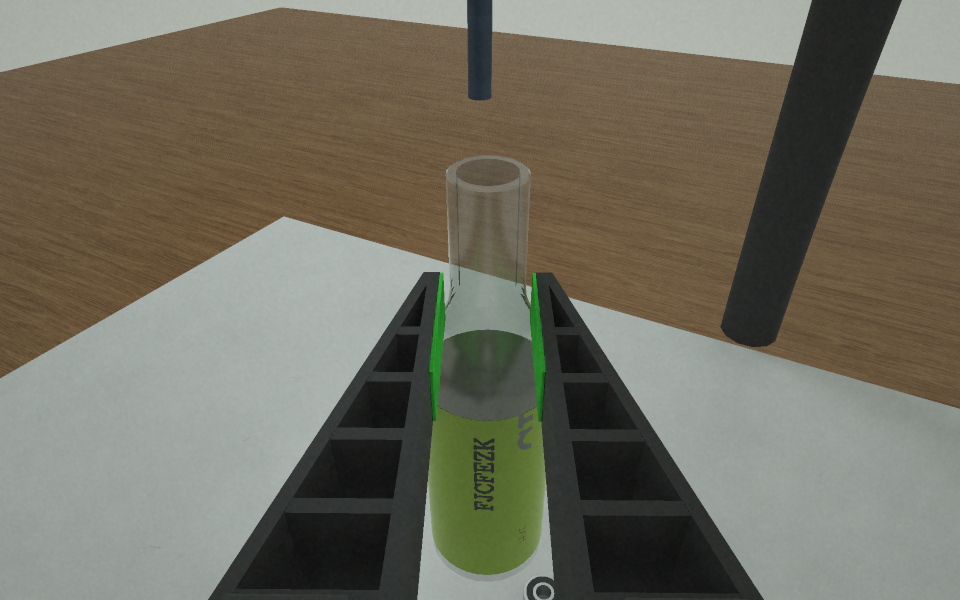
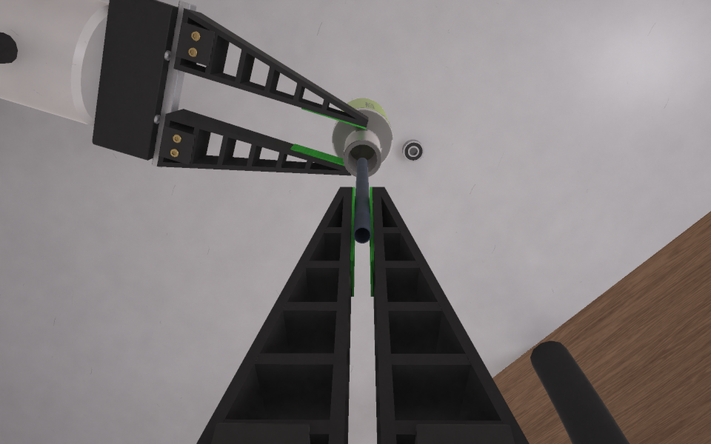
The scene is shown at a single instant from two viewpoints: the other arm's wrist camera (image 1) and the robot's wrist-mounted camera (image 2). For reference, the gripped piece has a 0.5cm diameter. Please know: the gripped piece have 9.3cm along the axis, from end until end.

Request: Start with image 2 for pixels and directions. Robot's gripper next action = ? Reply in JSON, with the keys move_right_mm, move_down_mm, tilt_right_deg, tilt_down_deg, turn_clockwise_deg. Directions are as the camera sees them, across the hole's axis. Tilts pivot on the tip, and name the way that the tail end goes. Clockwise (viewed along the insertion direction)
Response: {"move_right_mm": 0.1, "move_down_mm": 1.9, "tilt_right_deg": 0, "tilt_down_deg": 0, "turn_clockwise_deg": 0}
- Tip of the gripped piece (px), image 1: [479, 96]
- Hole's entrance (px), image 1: [488, 171]
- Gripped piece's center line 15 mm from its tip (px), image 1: [479, 20]
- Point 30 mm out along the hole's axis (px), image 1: [488, 31]
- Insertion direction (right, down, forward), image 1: [0.00, 0.81, 0.58]
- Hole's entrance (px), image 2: [362, 159]
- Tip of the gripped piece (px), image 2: [362, 162]
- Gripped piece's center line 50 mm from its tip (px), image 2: [362, 192]
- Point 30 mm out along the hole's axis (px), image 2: [362, 173]
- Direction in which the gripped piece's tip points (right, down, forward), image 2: [0.01, -0.33, 0.94]
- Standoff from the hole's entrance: 17 mm
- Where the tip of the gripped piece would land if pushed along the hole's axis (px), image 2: [362, 155]
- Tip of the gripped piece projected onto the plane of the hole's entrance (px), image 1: [480, 172]
